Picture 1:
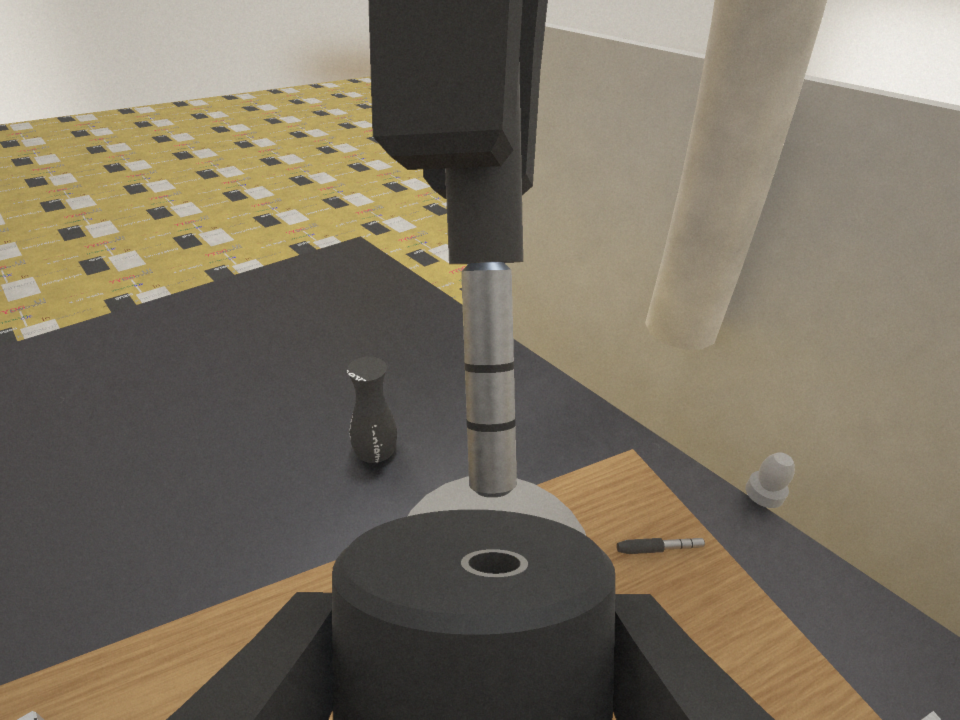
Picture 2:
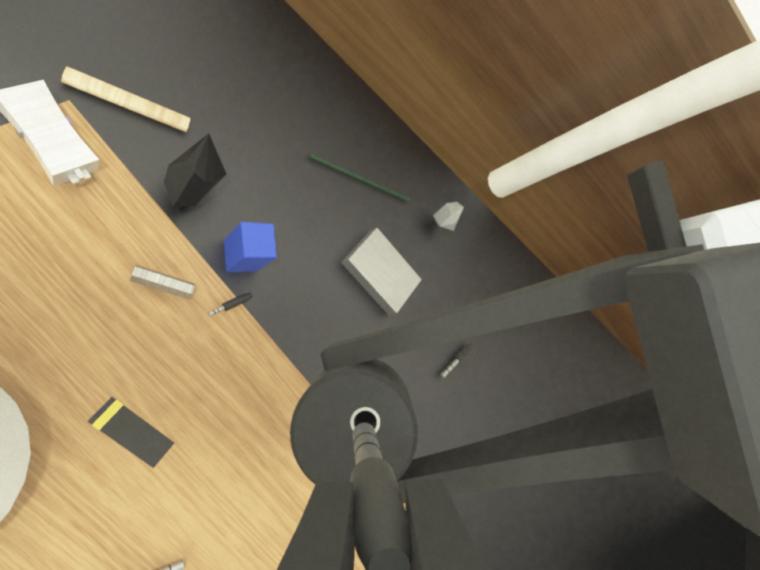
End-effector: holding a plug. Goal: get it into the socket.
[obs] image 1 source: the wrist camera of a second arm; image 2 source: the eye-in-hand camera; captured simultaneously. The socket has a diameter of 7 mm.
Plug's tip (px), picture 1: x=493, y=491
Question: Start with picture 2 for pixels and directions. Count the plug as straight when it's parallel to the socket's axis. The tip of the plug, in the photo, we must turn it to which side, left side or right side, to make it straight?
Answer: right
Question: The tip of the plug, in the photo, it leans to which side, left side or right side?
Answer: left
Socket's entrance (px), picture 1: x=494, y=562
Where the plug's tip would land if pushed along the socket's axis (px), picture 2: x=365, y=423
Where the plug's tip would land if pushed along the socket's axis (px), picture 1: x=492, y=562
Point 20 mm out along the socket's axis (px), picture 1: x=495, y=414
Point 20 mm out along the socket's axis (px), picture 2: x=362, y=444
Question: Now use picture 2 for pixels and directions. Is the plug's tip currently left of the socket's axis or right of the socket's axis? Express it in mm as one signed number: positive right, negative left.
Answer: 0
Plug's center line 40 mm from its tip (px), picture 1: x=483, y=180
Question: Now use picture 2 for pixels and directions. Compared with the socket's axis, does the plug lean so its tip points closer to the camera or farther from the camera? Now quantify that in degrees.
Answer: 0°
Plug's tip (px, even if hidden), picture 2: x=363, y=433
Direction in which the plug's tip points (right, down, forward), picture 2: [-0.09, 0.01, 1.00]
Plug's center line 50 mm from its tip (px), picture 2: x=382, y=530
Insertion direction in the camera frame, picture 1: [-0.01, 1.00, 0.05]
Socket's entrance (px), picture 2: x=365, y=422
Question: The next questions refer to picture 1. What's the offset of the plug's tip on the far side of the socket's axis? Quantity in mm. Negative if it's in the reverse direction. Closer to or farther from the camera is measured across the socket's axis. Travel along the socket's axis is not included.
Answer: 0
